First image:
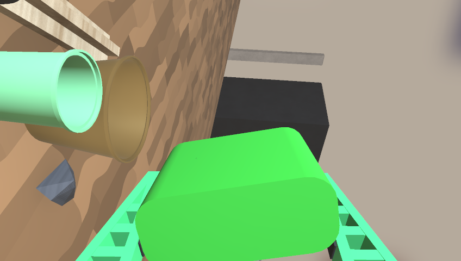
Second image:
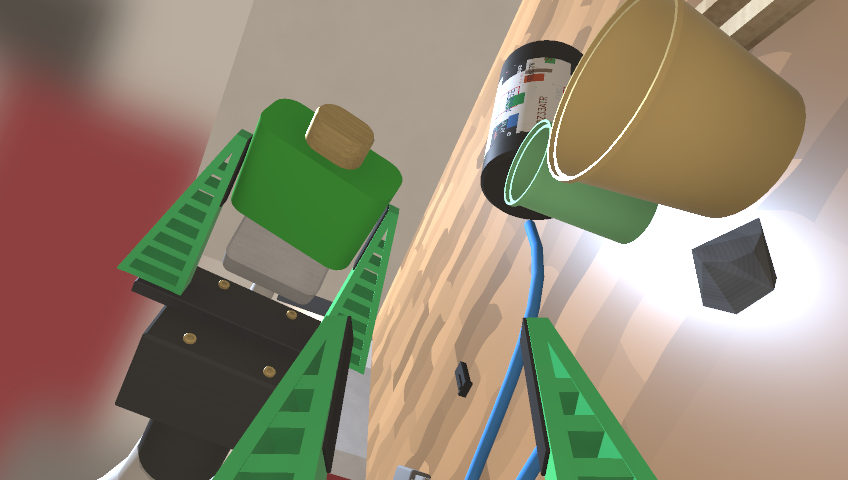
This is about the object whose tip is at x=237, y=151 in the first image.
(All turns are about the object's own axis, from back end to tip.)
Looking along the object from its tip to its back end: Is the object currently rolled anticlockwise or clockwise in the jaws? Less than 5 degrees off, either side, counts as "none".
clockwise
